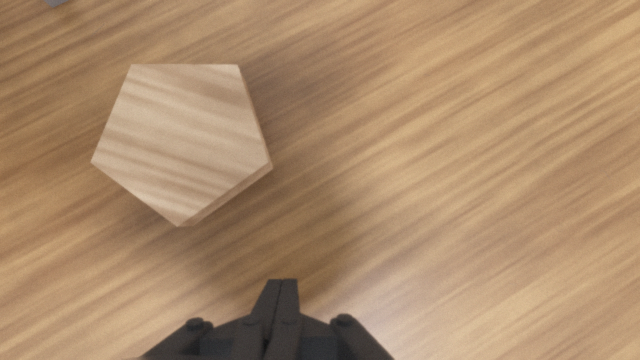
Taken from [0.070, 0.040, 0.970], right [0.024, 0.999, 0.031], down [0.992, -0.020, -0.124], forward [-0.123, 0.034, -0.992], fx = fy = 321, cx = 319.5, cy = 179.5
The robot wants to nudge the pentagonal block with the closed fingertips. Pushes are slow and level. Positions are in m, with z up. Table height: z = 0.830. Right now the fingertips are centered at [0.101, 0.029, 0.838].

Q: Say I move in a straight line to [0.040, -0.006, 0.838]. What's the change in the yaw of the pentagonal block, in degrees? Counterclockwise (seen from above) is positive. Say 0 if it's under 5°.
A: 0

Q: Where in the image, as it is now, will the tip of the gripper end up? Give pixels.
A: [196, 148]
